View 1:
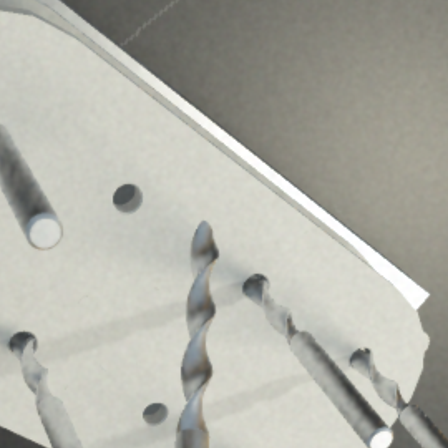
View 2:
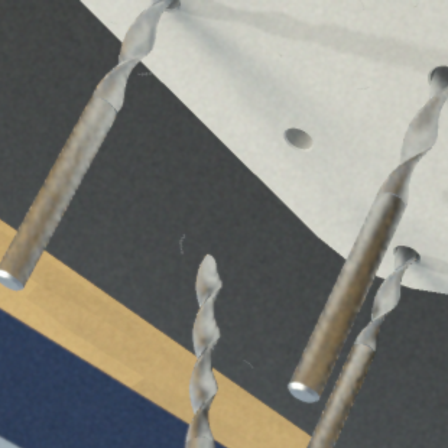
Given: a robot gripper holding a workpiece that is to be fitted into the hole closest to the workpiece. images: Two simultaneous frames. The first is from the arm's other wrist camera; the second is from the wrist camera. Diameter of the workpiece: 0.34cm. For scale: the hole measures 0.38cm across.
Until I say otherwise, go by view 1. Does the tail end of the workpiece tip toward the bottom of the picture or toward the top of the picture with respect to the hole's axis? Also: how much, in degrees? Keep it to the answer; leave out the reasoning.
down, 18 degrees
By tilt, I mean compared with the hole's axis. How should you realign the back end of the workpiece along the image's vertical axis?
Tilt it up
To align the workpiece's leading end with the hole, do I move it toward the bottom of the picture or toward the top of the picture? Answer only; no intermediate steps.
down
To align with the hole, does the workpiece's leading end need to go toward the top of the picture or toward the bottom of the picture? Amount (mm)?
down, 3.4 mm
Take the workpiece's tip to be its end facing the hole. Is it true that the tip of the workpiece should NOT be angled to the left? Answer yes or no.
no
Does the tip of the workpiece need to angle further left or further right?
Further left
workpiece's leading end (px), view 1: (206, 231)
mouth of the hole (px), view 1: (127, 199)
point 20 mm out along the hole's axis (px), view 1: (175, 266)
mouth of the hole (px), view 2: (298, 140)
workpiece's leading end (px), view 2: (210, 264)
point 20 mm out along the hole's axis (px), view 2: (236, 267)
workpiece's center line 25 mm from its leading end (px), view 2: (202, 414)
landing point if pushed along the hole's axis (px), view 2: (269, 146)
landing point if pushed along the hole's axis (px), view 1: (156, 169)
